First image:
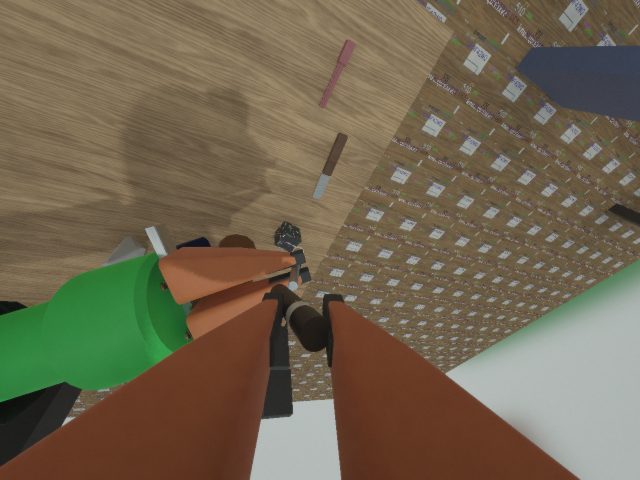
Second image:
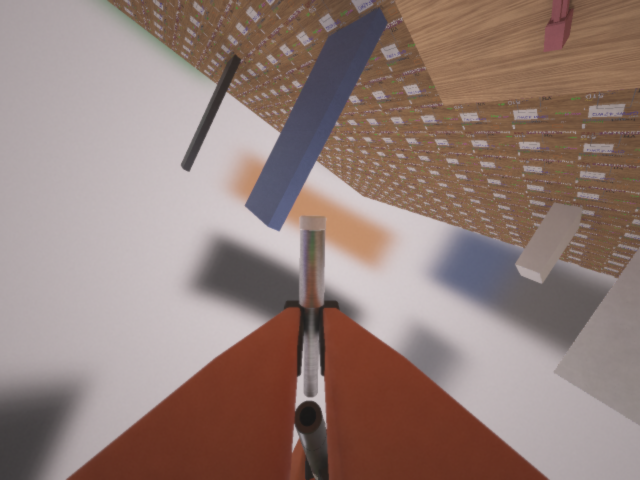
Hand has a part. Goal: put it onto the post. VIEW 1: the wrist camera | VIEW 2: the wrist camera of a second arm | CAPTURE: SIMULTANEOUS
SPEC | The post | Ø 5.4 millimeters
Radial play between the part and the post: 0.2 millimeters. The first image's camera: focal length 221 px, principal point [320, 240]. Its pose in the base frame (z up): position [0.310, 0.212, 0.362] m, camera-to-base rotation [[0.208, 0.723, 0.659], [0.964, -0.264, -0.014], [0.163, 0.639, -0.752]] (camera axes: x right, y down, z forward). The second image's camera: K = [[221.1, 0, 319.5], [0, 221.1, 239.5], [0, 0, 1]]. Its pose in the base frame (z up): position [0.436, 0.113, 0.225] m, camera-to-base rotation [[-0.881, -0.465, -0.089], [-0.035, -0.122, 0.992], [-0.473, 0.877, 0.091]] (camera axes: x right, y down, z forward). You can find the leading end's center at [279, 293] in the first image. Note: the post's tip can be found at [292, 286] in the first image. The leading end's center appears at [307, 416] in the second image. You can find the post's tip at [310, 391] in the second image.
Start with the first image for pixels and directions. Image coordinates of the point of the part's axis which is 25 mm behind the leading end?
[289, 304]
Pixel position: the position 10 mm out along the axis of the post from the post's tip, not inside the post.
[291, 294]
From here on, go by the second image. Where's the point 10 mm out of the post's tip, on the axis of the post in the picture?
[310, 415]
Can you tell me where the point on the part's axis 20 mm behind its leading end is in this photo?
[315, 441]
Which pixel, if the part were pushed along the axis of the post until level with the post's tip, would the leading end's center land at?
[307, 409]
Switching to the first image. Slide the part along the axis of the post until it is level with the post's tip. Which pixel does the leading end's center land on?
[279, 291]
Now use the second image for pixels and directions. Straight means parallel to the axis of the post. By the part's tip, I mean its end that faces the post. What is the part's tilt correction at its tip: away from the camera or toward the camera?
The tip needs 22° away from the camera.
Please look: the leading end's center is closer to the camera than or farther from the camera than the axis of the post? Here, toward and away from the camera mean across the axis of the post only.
Closer
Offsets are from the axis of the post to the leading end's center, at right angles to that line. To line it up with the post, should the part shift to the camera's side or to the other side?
the other side
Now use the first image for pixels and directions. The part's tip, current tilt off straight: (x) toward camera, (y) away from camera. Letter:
y
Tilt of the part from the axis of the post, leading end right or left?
Left
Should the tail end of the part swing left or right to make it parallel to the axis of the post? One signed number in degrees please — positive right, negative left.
-14
